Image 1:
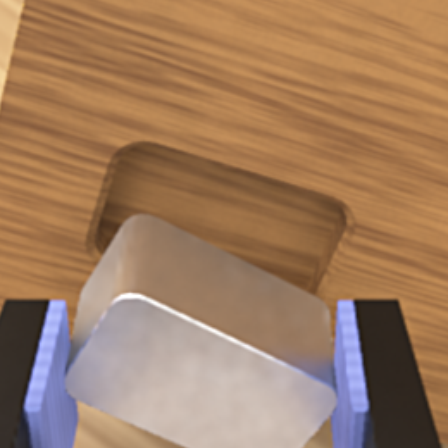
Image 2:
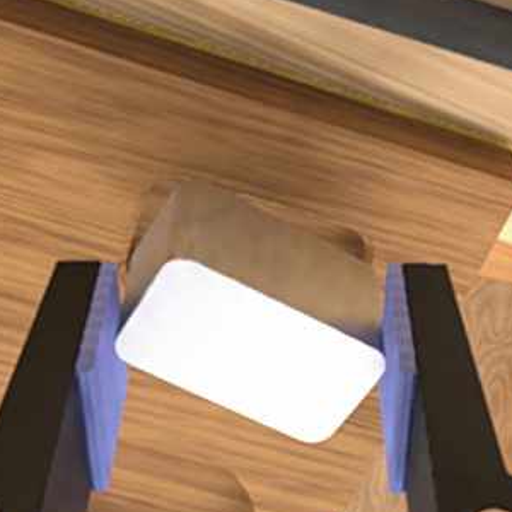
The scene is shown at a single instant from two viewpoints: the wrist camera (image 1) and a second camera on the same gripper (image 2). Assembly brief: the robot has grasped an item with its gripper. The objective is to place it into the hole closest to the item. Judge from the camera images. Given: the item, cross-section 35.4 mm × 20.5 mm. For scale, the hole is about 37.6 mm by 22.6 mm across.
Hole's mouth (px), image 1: [219, 236]
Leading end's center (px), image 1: [205, 305]
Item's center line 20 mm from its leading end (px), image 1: [201, 389]
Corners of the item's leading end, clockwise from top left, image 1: [134, 205], [338, 307], [268, 394], [72, 304]
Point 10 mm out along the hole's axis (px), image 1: [218, 271]
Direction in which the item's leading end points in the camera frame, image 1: [0.00, -0.57, 0.82]
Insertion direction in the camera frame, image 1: [0.00, -0.57, 0.82]
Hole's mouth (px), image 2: [244, 262]
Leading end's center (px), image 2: [255, 269]
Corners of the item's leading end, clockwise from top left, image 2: [186, 169], [386, 272], [316, 358], [123, 267]
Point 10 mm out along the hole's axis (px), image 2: [242, 298]
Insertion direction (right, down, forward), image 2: [0.00, -0.57, 0.82]
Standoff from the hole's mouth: 10.5 mm
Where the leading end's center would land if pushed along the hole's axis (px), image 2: [257, 232]
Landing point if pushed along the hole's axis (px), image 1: [207, 267]

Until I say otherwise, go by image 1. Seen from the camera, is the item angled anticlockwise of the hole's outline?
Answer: No

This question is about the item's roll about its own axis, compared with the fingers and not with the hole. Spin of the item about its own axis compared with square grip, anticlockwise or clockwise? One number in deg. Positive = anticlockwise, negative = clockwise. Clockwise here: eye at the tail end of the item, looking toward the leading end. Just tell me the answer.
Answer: -30.8

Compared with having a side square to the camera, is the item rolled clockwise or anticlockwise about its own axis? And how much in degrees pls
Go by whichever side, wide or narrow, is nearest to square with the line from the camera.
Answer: Clockwise, 27.5°

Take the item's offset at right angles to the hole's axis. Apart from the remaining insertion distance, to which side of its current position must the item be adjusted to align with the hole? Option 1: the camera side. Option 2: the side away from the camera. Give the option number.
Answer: 1

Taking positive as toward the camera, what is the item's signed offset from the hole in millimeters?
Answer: -6.1 mm
